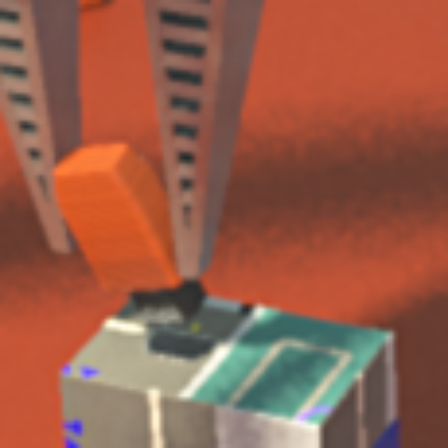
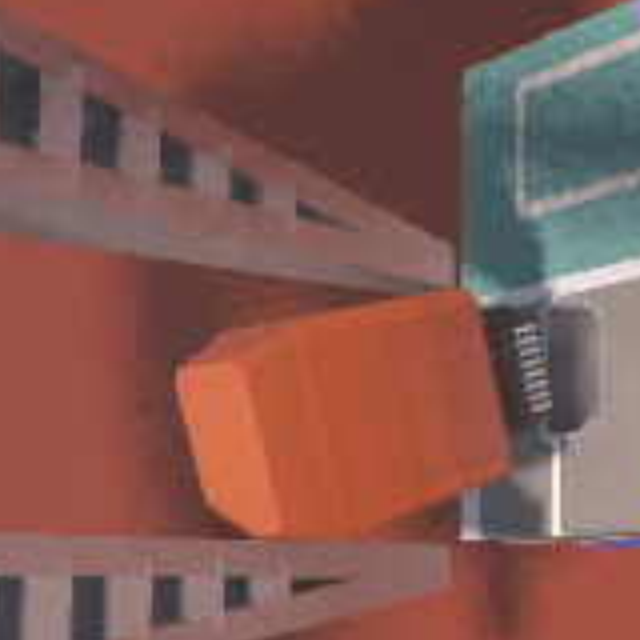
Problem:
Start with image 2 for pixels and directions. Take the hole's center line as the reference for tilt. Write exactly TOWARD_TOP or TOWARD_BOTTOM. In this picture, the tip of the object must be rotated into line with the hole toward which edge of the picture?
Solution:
TOWARD_BOTTOM
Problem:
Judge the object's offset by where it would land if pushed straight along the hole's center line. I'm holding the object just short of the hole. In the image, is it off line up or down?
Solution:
down
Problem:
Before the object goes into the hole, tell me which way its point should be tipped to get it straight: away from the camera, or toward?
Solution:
Toward
